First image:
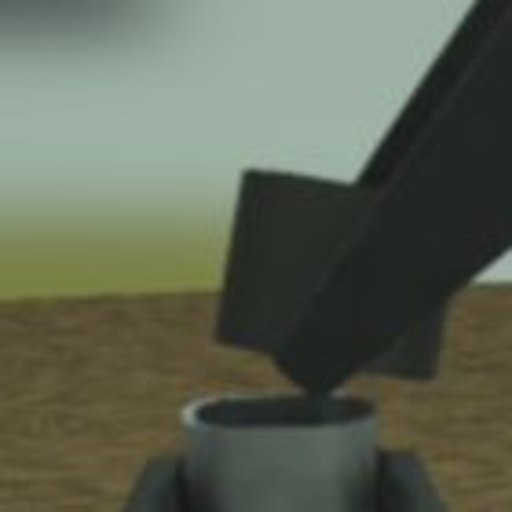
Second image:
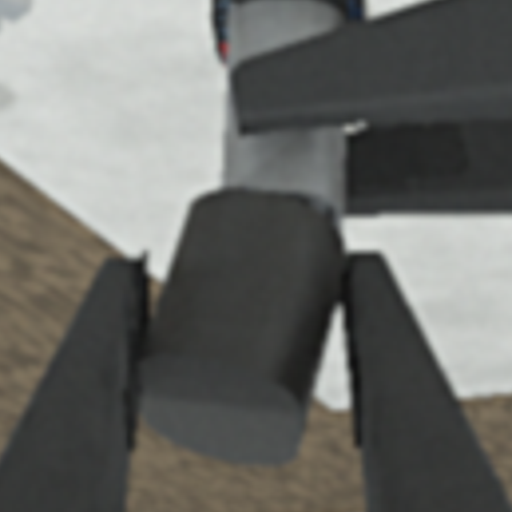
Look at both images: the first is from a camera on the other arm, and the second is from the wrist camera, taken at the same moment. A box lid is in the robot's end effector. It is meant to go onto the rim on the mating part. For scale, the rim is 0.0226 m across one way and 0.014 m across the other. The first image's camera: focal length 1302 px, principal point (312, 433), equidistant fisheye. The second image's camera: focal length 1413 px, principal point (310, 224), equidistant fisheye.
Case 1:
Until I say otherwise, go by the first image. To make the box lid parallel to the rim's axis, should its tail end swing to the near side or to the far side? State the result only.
near side
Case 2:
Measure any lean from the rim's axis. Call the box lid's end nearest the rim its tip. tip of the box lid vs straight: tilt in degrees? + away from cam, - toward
-12°
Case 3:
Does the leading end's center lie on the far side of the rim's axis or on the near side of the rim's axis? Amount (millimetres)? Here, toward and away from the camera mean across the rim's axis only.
far side, 1.5 mm
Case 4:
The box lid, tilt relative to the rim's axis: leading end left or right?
left
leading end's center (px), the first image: (323, 361)
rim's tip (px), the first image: (278, 410)
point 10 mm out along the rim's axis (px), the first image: (275, 326)
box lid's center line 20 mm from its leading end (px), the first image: (354, 193)
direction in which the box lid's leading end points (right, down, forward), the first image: [-0.18, 0.98, 0.09]
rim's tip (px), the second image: (282, 224)
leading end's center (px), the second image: (266, 253)
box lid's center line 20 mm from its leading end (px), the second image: (218, 413)
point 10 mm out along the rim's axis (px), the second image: (280, 307)
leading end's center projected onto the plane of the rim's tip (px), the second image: (267, 208)
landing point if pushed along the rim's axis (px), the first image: (324, 405)
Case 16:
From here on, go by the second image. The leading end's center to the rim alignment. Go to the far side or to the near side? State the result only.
far side
